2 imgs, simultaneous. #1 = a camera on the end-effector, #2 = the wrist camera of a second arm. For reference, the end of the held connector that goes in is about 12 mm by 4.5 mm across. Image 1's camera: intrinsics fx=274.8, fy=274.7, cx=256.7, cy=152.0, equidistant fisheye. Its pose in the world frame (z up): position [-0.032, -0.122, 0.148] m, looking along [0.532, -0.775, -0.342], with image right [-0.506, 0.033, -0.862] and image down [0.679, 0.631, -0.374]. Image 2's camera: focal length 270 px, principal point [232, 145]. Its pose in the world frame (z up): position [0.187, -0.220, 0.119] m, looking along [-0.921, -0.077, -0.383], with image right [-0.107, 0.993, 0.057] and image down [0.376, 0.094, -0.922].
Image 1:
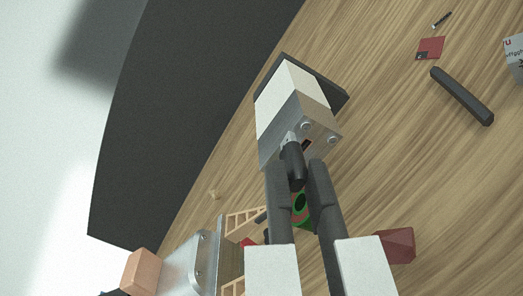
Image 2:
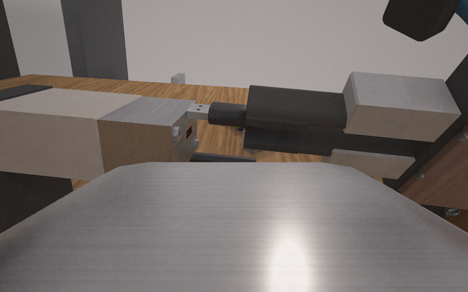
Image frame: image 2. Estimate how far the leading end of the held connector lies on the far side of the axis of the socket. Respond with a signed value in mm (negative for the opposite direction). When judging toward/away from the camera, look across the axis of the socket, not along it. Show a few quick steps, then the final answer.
Image 2: tip at [189, 110], socket at [189, 132]
Image 1: tip at [287, 138], socket at [303, 146]
Let g be the gap along the axis, d the offset away from image 2's camera, and s the offset downward in image 2
s ≈ -12.3 mm
In image 2 it looks -0.8 mm out along the axis: 0.97 g + 0.24 d + 0.01 s = -0.8
In image 1 it looks -8.4 mm across the axis (right is positive): 0.92 d + 0.4 s = -8.4
Solving: g = 0.2 mm, d = -3.8 mm
Answer: -3.8
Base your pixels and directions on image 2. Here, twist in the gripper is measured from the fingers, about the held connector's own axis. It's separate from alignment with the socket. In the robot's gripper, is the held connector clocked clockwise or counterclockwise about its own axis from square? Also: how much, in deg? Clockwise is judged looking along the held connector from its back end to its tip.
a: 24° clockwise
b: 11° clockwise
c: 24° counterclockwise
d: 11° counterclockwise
a
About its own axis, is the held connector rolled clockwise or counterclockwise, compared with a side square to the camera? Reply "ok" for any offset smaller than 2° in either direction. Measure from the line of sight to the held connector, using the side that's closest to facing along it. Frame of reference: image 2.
Counterclockwise
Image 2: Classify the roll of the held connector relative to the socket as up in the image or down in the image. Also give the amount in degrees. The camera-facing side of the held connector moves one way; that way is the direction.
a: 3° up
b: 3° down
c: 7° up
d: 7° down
d
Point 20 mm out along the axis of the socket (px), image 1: [308, 168]
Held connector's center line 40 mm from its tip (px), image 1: [297, 185]
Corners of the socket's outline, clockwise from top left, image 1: [306, 138], [312, 141], [300, 154], [294, 152]
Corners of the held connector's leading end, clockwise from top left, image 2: [192, 103], [192, 110], [186, 118], [186, 110]
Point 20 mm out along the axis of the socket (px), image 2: [223, 135]
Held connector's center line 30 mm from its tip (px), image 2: [242, 115]
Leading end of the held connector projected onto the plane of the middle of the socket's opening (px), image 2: [189, 110]
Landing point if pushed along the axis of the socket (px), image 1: [287, 138]
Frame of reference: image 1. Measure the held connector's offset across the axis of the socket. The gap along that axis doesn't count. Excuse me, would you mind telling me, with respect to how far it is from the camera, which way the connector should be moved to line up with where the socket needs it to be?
Farther from the camera
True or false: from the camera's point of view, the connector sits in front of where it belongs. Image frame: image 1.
True
